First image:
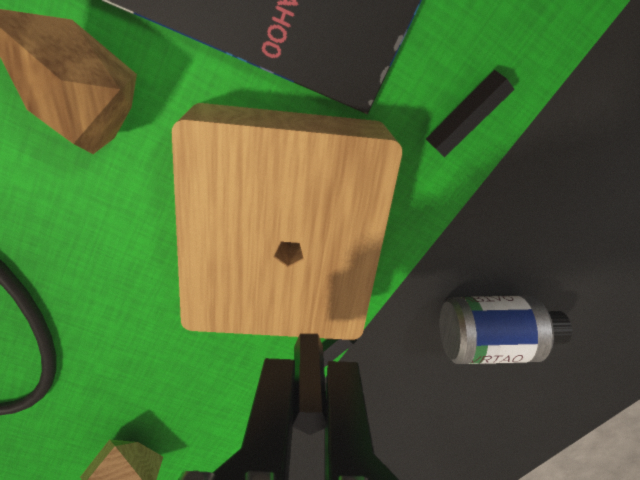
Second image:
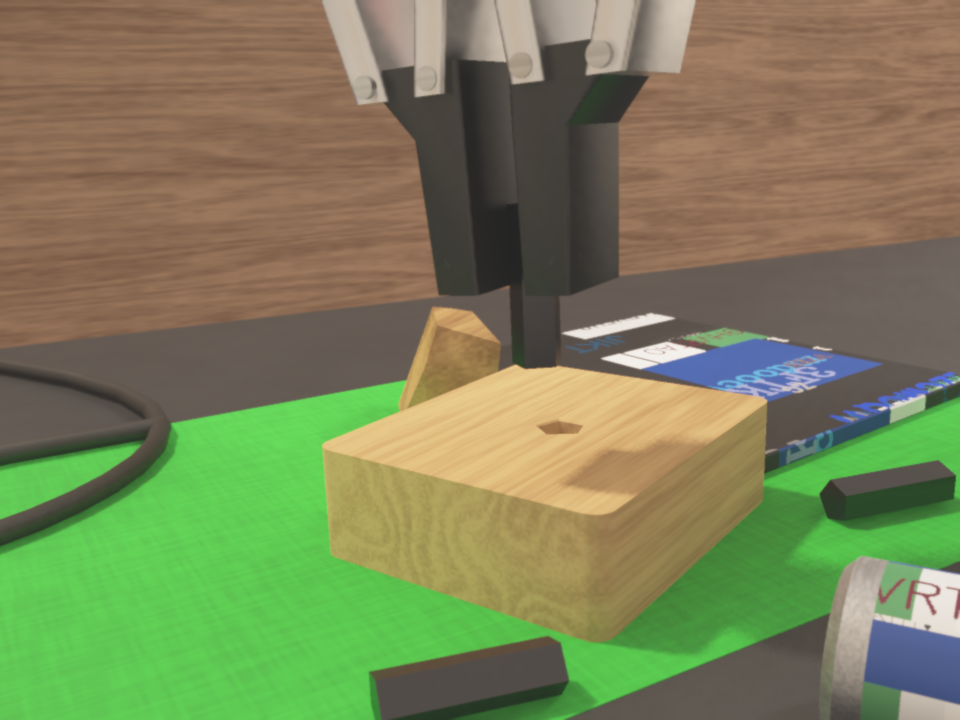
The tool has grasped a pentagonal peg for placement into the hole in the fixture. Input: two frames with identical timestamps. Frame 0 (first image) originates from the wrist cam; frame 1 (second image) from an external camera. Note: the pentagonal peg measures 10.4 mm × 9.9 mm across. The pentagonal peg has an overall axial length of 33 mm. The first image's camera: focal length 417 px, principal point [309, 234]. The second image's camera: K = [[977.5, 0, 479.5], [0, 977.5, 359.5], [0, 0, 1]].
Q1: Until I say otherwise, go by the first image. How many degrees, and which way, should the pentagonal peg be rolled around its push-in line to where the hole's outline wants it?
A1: 5° clockwise.
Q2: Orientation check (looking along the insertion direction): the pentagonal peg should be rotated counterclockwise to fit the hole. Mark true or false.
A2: False
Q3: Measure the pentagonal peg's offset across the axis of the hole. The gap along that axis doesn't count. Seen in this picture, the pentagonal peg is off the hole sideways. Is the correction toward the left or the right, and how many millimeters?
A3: Toward the left, 6.3 mm
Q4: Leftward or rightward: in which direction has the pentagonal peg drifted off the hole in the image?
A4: Rightward
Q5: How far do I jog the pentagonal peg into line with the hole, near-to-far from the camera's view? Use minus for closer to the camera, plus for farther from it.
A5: -24.1 mm
